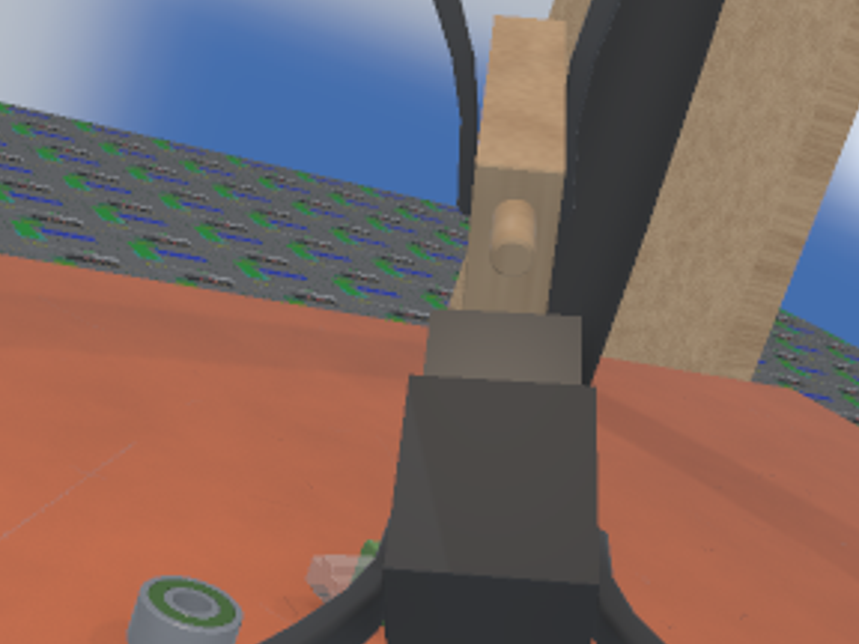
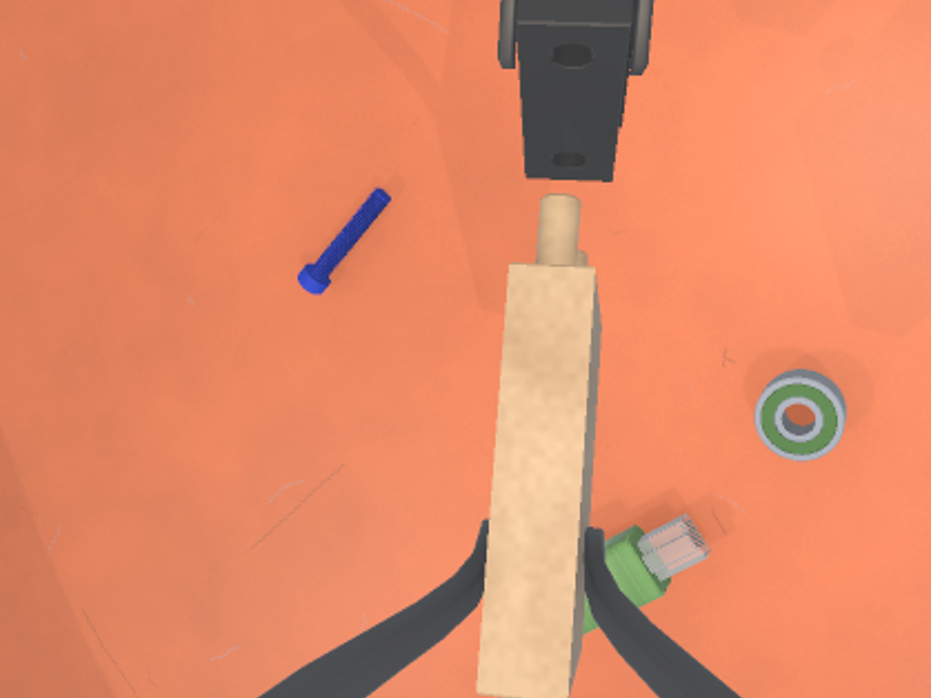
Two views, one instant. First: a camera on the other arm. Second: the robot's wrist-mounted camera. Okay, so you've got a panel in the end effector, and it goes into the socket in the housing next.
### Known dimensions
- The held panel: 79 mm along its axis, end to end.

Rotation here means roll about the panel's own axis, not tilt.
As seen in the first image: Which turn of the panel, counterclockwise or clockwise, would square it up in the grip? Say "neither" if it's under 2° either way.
Counterclockwise
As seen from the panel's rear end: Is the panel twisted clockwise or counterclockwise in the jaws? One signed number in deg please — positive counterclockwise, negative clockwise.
3.2
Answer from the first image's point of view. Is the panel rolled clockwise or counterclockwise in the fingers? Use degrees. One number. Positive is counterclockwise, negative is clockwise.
-3.2
